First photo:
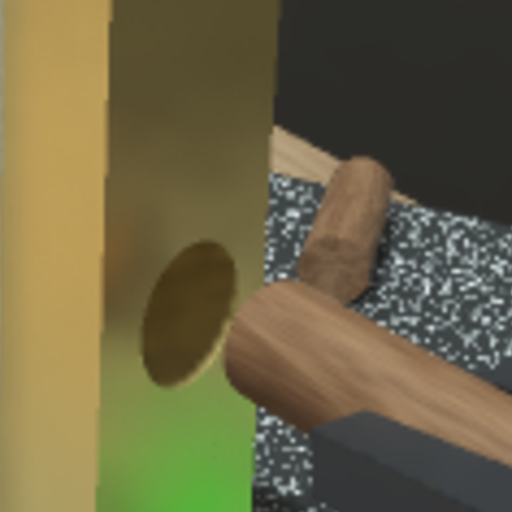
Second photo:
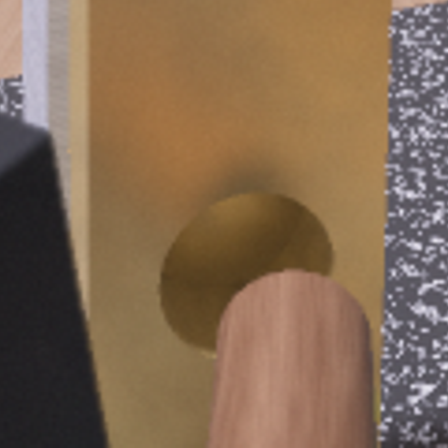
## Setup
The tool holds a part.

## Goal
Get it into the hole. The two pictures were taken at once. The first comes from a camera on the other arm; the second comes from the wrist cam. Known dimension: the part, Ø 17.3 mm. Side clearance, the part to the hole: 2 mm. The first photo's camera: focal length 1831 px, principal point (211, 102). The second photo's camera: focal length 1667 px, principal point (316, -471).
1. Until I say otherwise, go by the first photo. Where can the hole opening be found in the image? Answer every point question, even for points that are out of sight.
(190, 315)

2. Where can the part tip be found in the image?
(274, 339)

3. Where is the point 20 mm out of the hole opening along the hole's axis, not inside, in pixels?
(309, 358)

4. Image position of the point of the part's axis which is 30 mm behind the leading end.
(426, 430)

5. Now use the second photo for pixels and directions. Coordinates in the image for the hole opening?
(247, 276)

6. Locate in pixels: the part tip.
(294, 342)

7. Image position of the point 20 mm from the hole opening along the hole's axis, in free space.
(288, 383)

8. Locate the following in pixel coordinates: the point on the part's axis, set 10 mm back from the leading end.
(293, 401)

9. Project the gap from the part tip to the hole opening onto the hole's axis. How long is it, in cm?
1.24 cm

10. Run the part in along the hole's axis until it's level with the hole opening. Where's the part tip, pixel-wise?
(269, 278)

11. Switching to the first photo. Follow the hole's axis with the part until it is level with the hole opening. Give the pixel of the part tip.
(202, 313)

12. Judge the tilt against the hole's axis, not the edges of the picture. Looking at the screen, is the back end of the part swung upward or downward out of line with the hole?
downward

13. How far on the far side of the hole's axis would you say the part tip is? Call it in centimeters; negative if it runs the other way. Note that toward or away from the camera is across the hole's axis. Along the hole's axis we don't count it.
+0.25

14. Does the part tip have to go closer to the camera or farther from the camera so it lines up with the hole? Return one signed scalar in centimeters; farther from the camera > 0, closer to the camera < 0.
-0.25

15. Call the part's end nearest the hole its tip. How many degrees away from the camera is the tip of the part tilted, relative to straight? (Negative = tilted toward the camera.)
13°

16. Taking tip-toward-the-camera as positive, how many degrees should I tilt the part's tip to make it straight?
13 degrees

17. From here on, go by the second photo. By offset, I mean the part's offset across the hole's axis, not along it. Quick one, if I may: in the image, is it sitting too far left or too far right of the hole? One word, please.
right

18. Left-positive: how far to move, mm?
2.2 mm
